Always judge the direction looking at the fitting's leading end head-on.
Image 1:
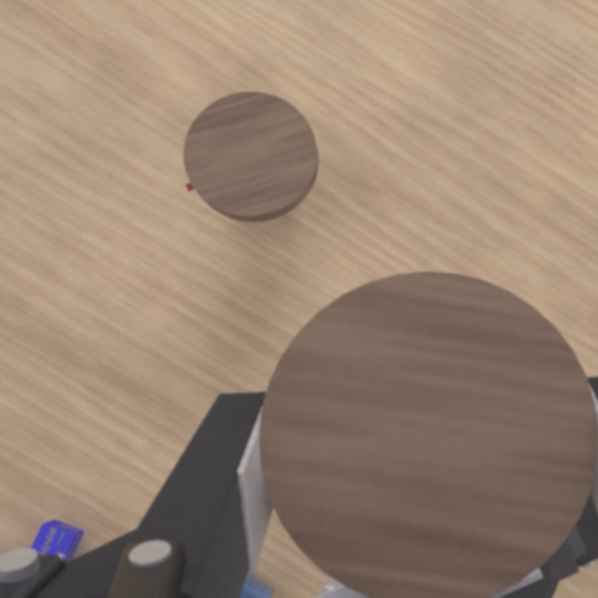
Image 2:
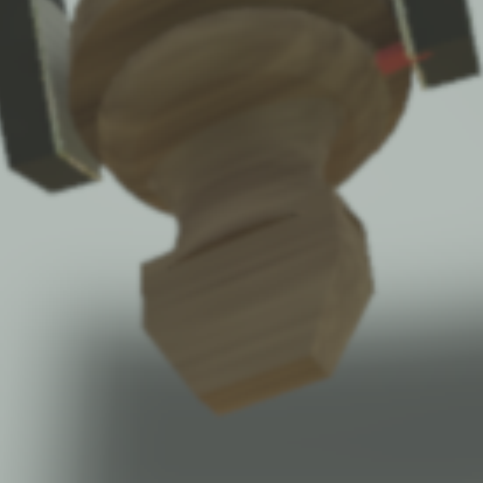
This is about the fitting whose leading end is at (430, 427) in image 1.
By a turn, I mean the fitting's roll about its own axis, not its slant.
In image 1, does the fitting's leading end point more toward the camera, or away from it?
Away
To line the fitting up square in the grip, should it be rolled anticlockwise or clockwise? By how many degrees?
Clockwise, 11.2°
